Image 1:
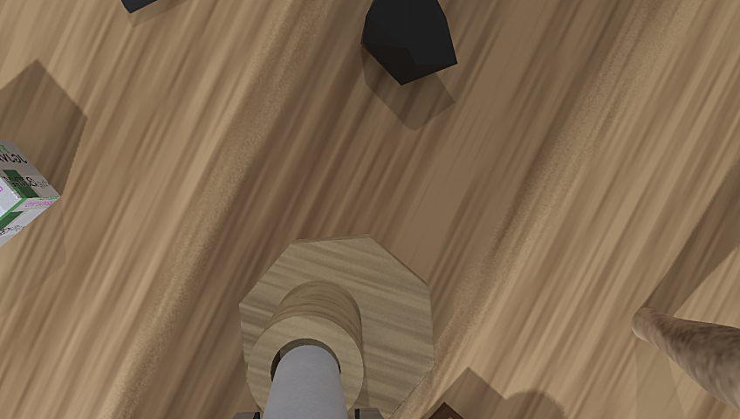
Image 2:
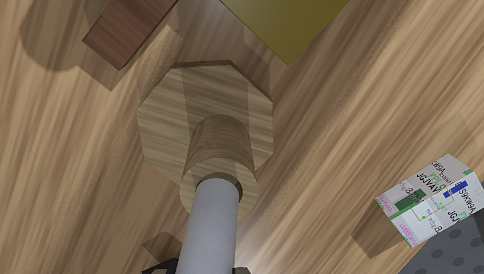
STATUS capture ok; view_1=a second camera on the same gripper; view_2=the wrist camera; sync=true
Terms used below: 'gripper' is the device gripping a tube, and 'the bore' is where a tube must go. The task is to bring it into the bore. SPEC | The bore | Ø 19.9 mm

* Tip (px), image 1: (307, 377)
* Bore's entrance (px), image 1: (305, 372)
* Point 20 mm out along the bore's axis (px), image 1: (297, 403)
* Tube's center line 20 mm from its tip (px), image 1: (306, 400)
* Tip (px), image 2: (217, 195)
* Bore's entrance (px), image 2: (219, 192)
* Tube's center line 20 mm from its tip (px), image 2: (211, 232)
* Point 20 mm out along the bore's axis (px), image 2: (218, 223)
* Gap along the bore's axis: 2.8 mm
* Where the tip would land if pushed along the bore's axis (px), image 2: (217, 191)
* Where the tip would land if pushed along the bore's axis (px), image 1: (308, 374)
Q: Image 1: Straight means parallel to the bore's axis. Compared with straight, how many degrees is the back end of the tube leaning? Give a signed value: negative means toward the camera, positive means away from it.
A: -8°
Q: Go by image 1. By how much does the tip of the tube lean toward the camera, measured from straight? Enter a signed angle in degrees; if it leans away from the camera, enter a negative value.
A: -8°
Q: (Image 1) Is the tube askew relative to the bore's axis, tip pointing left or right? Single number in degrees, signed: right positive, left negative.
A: -3
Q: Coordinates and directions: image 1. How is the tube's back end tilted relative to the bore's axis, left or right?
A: Right
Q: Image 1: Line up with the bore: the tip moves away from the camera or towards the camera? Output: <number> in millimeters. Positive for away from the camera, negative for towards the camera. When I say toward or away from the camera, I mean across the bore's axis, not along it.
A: -0.2
